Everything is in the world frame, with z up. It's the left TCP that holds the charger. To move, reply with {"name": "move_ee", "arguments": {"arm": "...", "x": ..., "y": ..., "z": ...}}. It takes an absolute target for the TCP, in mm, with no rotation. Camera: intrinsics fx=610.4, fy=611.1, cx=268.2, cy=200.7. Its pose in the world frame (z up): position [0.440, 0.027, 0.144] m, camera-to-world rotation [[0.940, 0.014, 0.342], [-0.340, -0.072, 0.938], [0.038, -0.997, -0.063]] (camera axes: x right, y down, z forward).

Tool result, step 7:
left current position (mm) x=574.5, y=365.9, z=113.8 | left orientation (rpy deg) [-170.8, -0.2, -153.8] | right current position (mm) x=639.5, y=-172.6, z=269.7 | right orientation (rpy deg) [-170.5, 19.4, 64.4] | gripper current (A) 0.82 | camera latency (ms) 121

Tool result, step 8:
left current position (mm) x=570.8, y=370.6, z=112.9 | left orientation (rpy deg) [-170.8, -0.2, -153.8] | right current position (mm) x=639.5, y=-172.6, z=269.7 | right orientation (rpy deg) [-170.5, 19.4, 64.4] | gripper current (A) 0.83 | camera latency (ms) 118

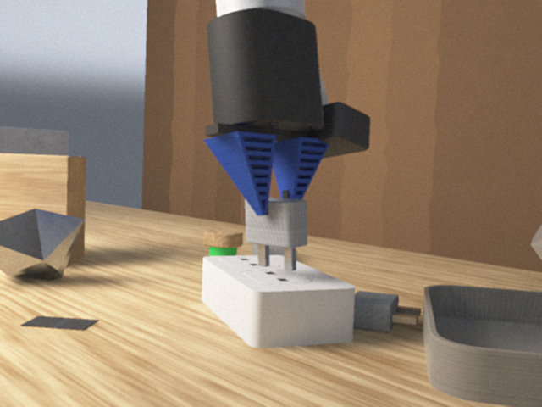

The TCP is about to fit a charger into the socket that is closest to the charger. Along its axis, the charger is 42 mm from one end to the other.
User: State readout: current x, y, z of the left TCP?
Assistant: x=570.8, y=370.6, z=112.9
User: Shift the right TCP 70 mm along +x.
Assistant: {"name": "move_ee", "arguments": {"arm": "right", "x": 709.5, "y": -172.6, "z": 269.7}}
